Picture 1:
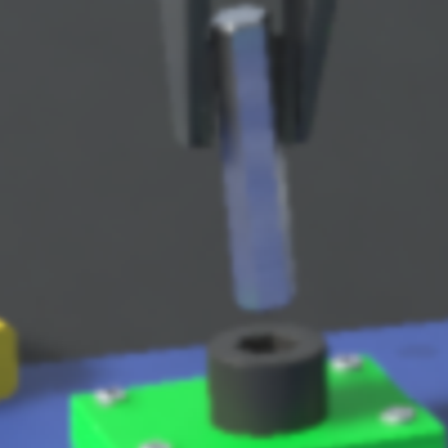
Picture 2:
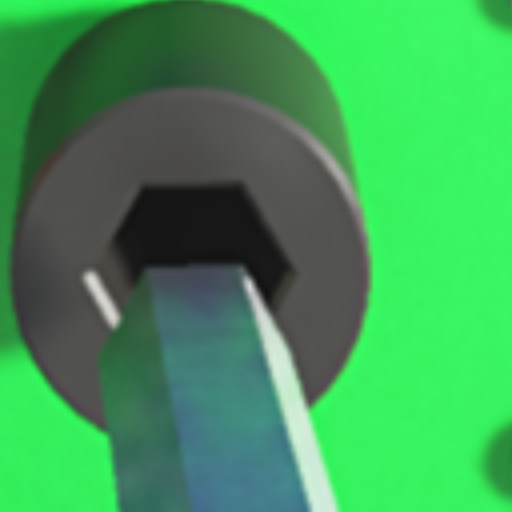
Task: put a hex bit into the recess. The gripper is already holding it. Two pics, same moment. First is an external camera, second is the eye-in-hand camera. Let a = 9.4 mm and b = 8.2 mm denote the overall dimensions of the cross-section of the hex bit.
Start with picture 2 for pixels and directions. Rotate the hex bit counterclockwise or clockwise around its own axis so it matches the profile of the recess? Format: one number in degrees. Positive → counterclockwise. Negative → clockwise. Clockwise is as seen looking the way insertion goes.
1
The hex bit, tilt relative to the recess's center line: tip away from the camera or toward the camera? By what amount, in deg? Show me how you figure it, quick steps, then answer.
Tip at (191, 348)
10 mm back along its center line: (215, 458)
If it were straight, that would be at (196, 476)
The difference has a component of 16.4 px toward the camera
At about 22.76 px/mm, that's 16.4 / 22.76 = 0.7 mm
Its tail end leans asin(0.7 / 10) = 4° that way, so its tip points away from the camera
Answer: away, 4°
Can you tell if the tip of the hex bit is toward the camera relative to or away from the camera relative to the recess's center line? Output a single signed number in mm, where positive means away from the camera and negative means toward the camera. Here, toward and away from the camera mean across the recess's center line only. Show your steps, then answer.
Picture 2: tip at (191, 348), recess at (190, 275)
Picture 1: tip at (266, 301), recess at (266, 343)
Let g be the gap along the axis, d the offset away from picture 2's camera, and s the offset to the right in picture 2
s ≈ -0.1 mm
In picture 2 it looks 3.1 mm out along the axis: 0.47 g + 0.88 d = 3.1
In picture 1 it looks 6.5 mm out along the axis: 0.95 g + 0.31 d - 0.1 s = 6.5
Solving: g = 6.9 mm, d = -0.2 mm
Answer: -0.2
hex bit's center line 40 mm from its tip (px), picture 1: (243, 56)
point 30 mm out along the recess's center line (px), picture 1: (262, 156)
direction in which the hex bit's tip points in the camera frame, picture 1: [0.16, 0.83, 0.53]
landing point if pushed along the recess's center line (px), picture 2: (189, 274)
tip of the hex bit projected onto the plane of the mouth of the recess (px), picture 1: (267, 343)
